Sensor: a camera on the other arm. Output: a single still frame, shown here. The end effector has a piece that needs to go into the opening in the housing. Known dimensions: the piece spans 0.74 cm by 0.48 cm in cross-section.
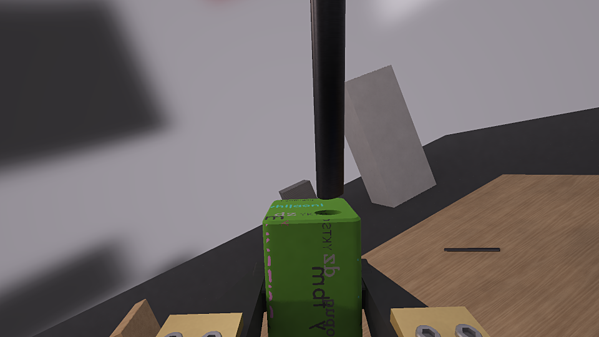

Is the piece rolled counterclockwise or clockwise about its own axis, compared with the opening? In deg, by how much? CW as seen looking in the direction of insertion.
counterclockwise, 25°
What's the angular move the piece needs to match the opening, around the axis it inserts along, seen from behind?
25 degrees clockwise
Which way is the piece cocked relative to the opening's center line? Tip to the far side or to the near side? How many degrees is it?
far side, 15°
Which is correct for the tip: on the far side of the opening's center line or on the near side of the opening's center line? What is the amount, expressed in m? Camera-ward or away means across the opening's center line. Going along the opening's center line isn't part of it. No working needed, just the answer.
near side, 0.013 m
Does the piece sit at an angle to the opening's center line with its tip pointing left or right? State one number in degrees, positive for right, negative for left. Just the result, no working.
-1
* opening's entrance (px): (328, 212)
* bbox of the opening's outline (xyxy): [314, 210, 341, 214]
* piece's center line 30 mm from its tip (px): (328, 66)
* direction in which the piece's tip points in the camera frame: [0.05, 0.94, 0.34]
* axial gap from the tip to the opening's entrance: 0.008 m
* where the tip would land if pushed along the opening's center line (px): (331, 225)
